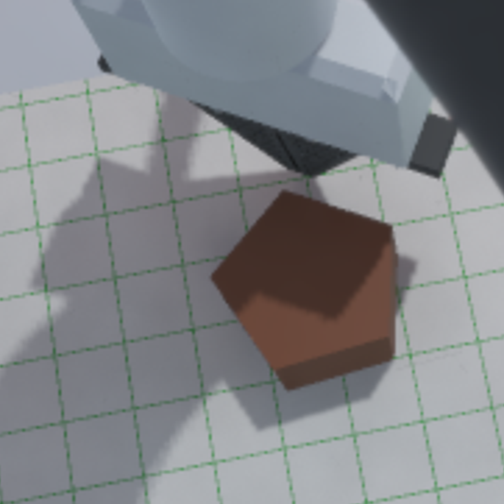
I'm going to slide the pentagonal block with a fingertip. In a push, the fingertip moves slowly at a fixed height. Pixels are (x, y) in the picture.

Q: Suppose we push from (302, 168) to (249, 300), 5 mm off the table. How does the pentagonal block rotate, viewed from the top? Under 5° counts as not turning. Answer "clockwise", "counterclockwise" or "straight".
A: counterclockwise
